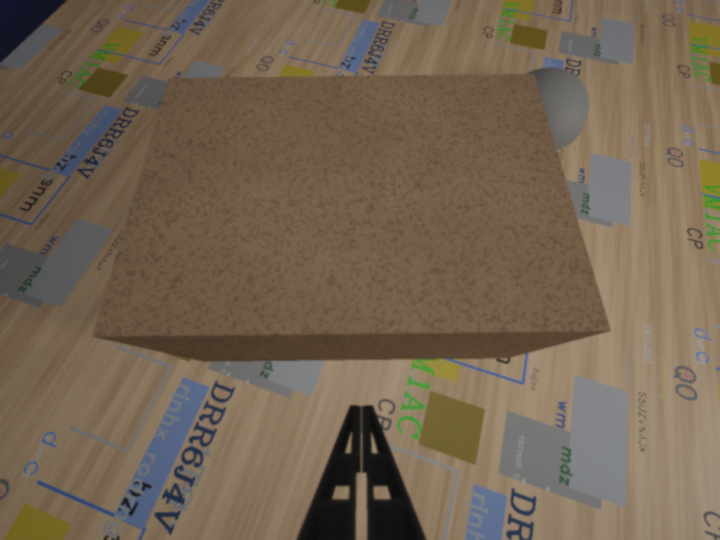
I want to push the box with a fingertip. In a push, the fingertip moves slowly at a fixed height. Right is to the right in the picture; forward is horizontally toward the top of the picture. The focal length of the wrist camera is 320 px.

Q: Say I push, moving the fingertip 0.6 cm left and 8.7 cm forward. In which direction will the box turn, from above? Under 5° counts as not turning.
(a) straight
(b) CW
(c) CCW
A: a

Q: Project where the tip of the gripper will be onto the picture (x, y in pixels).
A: (348, 207)

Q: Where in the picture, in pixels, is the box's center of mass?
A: (353, 231)
